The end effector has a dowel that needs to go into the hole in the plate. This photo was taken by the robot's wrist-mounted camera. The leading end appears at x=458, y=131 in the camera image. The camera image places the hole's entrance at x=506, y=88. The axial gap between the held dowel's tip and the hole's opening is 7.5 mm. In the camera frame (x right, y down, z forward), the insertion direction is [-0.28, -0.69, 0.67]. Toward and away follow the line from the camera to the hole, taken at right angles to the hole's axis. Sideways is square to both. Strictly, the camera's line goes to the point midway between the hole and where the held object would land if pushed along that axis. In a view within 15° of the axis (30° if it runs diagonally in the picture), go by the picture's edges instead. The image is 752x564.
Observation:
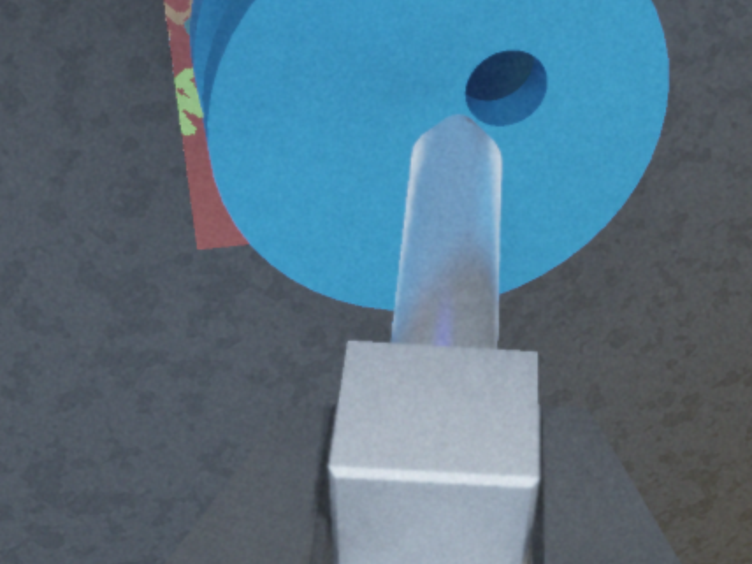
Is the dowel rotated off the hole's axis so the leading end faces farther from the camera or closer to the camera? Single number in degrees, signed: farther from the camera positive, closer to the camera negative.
+6
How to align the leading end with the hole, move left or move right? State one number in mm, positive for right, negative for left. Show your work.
Leading end at x=458, y=131, hole at x=506, y=88
Gap along the axis ≈ 7.5 mm
Pushed straight in, it lands at x=442, y=96
Its miss has a component of 60.7 px left
Scale that way ≈ 8.7 px/mm
Offset = 60.7 / 8.7 = 7.0 mm
Answer: +7.0
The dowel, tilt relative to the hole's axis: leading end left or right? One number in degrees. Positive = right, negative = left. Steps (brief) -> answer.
Leading end at x=458, y=131
50 mm back along its center line: x=435, y=476
If it were straight, that would be at x=604, y=458
The difference has a component of 156.9 px left
At about 12.08 px/mm, that's 156.9 / 12.08 = 13.0 mm
Its back end leans asin(13.0 / 50) = 15° that way, so its leading end points right
Answer: +15
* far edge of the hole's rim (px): x=521, y=121
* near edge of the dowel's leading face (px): x=451, y=115
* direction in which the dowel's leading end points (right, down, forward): [0.00, -0.71, 0.70]
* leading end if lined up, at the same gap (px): x=524, y=123
